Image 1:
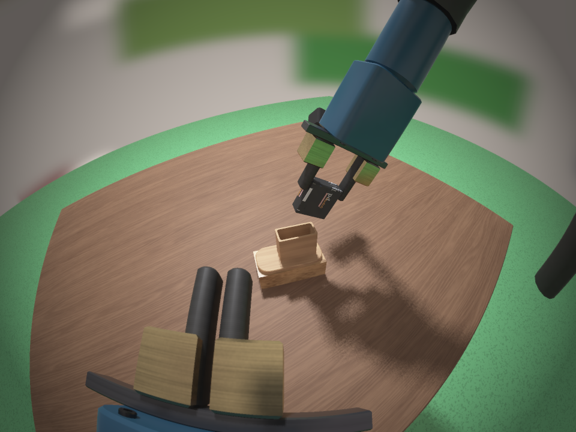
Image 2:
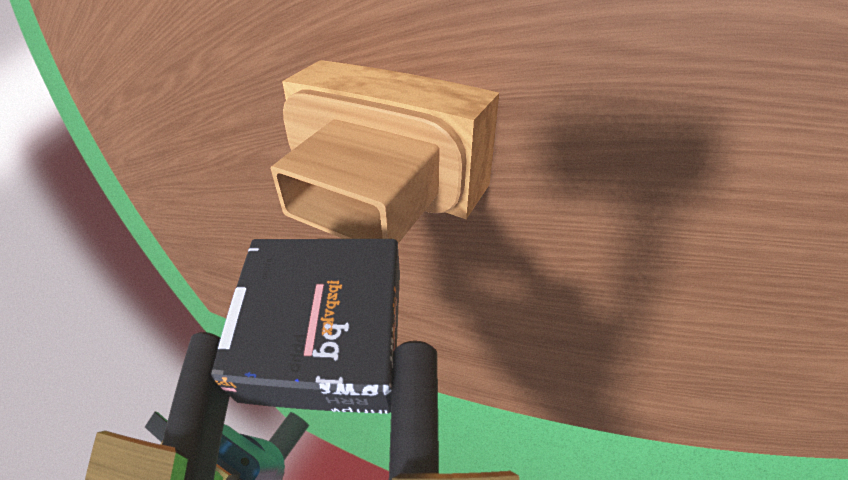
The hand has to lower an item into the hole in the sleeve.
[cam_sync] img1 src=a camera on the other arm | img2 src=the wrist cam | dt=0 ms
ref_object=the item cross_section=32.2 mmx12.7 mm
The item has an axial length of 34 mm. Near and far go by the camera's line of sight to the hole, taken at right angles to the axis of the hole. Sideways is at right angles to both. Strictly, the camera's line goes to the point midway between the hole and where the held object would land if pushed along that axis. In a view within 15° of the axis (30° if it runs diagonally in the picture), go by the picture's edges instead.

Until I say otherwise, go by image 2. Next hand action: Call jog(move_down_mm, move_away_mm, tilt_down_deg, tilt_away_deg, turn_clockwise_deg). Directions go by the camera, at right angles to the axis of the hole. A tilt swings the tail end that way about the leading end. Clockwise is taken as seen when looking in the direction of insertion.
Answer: jog(-7.6, 11.8, -23, 16, -1)

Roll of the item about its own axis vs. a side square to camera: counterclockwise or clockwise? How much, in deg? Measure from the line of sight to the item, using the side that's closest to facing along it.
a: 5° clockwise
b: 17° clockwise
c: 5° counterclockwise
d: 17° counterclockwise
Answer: d
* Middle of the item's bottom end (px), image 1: (308, 212)
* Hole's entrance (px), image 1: (296, 231)
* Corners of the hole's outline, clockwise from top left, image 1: (276, 229), (310, 222), (315, 232), (280, 240)
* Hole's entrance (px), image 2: (327, 209)
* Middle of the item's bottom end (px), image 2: (326, 255)
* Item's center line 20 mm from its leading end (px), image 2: (312, 334)
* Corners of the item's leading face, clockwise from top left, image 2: (256, 238), (393, 238), (396, 271), (269, 269)
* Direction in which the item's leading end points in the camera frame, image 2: [0.00, -0.75, 0.67]
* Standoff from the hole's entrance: 16.4 mm
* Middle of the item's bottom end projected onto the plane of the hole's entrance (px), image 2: (366, 211)
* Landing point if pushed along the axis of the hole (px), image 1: (307, 225)
